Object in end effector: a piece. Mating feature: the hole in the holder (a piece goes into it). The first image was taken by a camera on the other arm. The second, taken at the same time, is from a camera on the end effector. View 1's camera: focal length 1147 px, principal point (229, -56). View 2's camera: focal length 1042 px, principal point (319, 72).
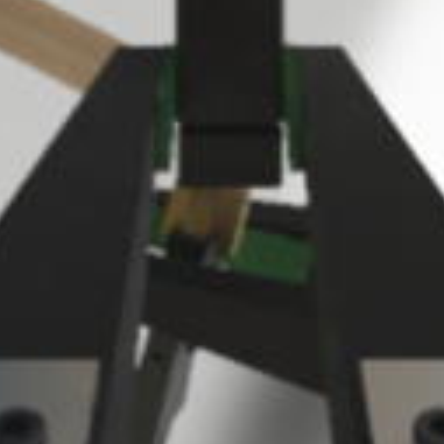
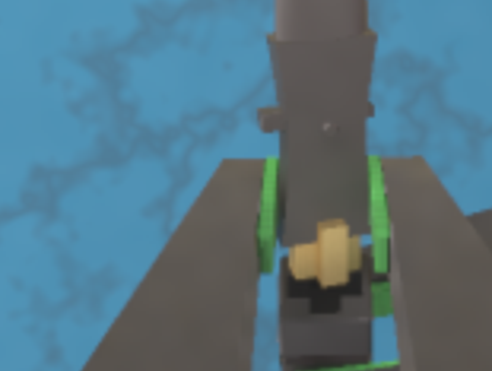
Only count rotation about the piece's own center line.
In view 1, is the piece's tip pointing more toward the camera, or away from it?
Toward
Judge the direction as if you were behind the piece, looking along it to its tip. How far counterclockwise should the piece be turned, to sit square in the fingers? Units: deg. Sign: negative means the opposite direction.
-17
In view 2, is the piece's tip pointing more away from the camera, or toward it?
Away
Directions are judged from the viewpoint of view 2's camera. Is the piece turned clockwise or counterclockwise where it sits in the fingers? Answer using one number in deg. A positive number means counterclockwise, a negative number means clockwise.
17
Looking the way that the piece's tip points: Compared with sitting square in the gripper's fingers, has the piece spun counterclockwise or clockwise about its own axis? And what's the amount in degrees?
Counterclockwise, 17°
